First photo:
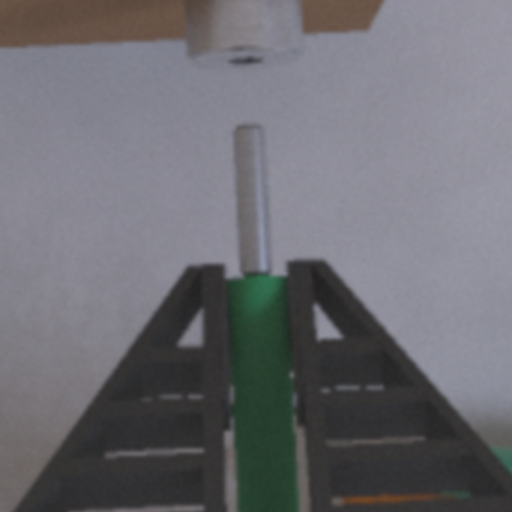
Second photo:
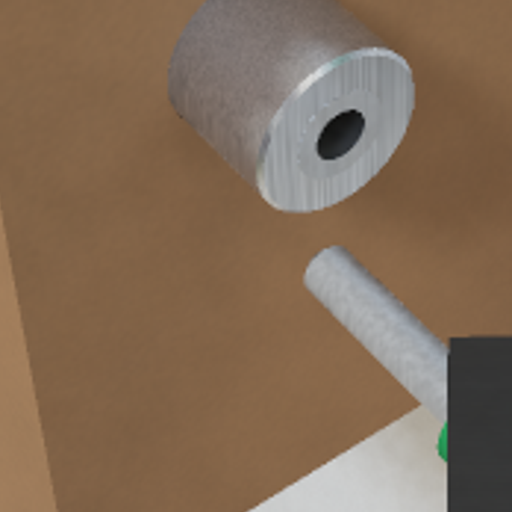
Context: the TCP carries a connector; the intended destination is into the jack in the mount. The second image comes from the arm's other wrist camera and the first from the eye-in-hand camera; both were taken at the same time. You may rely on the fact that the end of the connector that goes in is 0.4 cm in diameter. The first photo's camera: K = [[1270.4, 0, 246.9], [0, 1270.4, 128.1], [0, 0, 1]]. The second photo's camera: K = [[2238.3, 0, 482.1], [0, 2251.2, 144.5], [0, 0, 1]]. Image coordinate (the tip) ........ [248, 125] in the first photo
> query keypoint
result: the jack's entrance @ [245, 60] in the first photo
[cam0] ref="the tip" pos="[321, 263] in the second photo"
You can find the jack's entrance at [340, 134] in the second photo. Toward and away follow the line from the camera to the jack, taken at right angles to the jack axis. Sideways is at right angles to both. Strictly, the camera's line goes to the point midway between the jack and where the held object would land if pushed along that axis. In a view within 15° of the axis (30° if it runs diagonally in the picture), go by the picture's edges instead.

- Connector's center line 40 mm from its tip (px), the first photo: [266, 467]
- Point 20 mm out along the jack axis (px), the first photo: [253, 217]
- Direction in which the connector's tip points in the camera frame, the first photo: [-0.05, -0.99, 0.13]
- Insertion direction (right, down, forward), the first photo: [-0.05, -0.99, 0.13]
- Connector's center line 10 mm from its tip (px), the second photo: [406, 348]
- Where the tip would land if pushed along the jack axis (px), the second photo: [245, 187]
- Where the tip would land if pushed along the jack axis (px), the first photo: [244, 47]
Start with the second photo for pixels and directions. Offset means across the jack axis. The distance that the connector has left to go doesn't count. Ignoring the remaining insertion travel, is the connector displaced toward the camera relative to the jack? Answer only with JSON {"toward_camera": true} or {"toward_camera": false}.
{"toward_camera": true}
